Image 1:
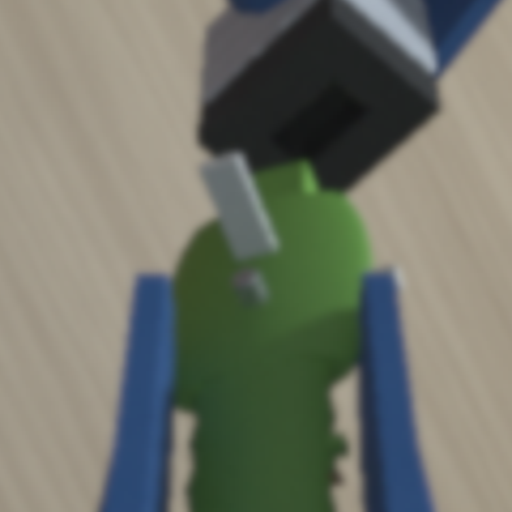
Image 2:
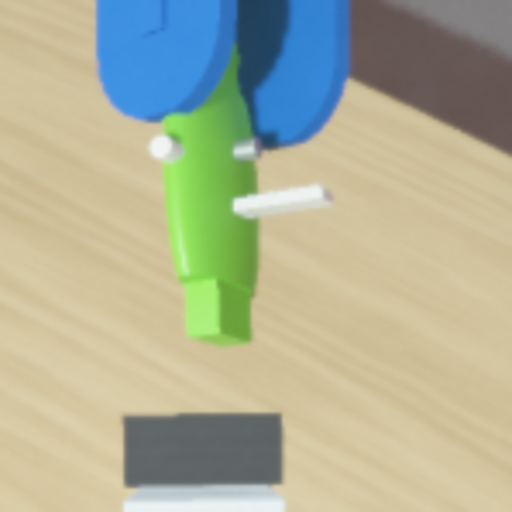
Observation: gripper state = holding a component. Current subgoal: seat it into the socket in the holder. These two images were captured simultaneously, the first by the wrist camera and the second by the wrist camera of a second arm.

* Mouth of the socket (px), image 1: (318, 127)
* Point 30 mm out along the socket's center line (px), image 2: (194, 100)
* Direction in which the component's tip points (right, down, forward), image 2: [0.04, 1.00, 0.00]
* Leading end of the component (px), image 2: (220, 340)
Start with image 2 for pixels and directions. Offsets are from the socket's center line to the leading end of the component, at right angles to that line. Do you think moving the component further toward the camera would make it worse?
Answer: No
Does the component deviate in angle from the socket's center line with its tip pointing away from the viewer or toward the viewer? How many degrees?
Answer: 3.2° toward
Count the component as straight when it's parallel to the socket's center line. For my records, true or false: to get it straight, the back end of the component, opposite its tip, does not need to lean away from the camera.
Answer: True
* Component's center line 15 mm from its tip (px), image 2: (213, 187)
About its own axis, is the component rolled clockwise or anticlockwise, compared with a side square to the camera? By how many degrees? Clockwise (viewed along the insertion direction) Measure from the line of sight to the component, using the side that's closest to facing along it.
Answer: 25.6° clockwise
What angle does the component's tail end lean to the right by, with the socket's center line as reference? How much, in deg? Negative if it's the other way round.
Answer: -1.4
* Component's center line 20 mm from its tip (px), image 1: (265, 341)
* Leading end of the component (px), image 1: (271, 185)
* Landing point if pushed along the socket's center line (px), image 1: (271, 139)
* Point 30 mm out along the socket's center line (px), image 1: (328, 334)
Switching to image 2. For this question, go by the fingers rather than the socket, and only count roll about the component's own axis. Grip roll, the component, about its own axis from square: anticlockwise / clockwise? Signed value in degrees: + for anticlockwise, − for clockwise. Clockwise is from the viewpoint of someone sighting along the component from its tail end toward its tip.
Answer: 18.5
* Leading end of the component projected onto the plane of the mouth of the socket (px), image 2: (221, 421)
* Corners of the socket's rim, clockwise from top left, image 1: (268, 141), (333, 82), (369, 112), (304, 170)
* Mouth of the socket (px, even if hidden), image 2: (199, 419)
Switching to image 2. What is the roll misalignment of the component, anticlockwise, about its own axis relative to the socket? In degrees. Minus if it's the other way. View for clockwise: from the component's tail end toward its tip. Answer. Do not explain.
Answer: -28.5
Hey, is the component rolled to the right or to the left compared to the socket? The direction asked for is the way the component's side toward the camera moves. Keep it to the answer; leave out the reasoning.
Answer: Left
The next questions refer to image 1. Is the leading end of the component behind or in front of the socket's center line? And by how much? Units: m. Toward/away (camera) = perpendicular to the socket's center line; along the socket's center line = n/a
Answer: 0.0012 m behind
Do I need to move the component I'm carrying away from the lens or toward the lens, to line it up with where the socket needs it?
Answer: I need to move it toward the lens.
